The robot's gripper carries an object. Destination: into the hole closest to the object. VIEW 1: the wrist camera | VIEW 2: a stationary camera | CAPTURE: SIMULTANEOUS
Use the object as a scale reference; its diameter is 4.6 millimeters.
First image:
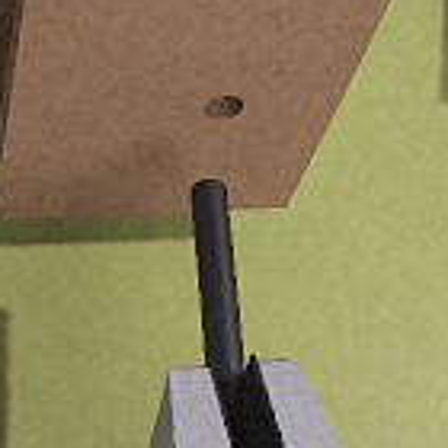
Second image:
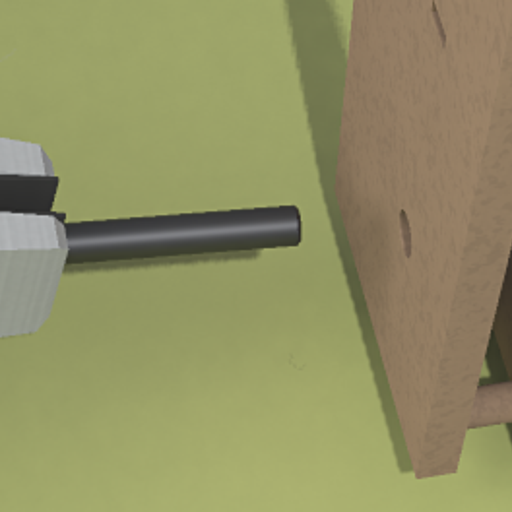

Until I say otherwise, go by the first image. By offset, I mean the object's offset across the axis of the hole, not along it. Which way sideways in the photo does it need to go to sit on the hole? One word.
right

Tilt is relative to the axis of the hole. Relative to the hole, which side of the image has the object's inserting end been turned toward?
Right

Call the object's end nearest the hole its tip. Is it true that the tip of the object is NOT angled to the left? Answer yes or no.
yes

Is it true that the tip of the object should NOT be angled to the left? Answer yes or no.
no
